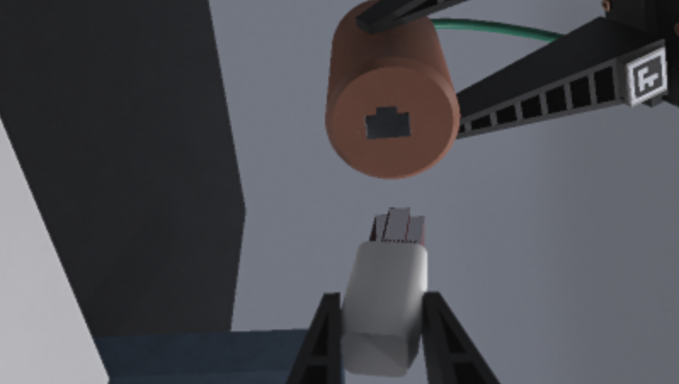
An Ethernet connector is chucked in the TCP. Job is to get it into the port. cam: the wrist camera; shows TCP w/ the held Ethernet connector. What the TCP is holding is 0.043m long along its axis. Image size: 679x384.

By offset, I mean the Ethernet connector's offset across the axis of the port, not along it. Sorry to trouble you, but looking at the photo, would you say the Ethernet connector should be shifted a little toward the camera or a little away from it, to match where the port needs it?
toward
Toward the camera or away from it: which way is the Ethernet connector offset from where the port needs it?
Away
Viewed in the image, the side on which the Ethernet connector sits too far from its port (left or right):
Right
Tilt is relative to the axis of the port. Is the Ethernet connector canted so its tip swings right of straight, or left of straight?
Right
